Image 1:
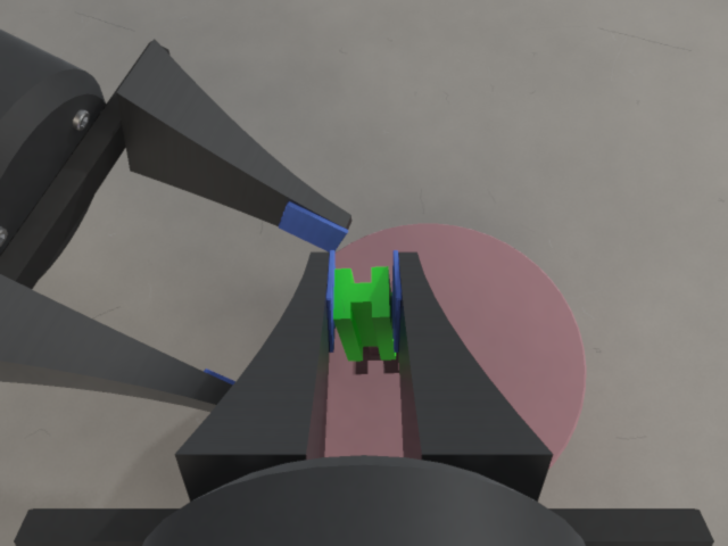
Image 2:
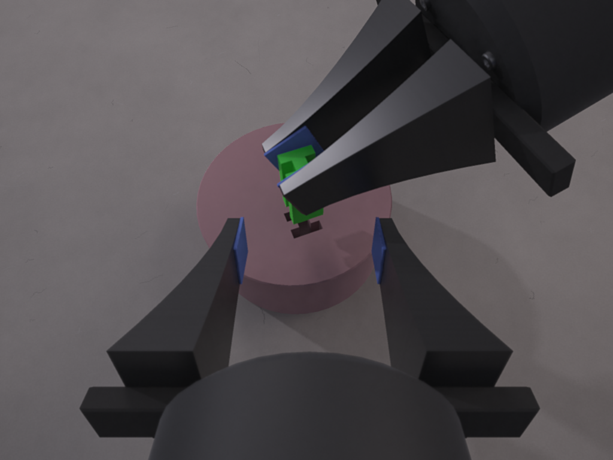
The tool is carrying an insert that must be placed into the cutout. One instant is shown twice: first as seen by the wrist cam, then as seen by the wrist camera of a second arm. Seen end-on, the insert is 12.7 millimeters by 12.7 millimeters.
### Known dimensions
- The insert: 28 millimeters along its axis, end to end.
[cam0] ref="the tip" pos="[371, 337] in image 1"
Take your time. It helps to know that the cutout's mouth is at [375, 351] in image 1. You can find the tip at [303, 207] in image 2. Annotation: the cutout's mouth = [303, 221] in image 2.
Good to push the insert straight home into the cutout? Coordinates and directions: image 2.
Yes. It's lined up and straight, so slide it straight in.
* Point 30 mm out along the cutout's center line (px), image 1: [365, 308]
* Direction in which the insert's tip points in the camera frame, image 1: [0.10, 0.46, 0.88]
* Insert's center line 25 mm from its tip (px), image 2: [300, 169]
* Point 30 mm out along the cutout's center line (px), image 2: [300, 180]
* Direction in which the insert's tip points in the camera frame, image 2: [0.01, 0.47, 0.88]
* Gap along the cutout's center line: 11.4 mm
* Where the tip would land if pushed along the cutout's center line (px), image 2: [303, 220]
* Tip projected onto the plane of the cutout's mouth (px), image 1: [375, 352]
